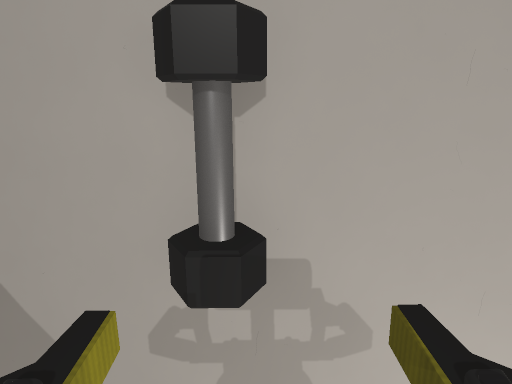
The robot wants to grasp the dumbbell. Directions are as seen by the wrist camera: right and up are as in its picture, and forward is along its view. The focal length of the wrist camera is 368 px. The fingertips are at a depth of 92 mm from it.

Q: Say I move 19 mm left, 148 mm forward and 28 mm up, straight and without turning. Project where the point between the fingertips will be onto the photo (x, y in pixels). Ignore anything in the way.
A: (226, 200)

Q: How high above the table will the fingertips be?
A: 33 mm

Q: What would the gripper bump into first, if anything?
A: Nothing
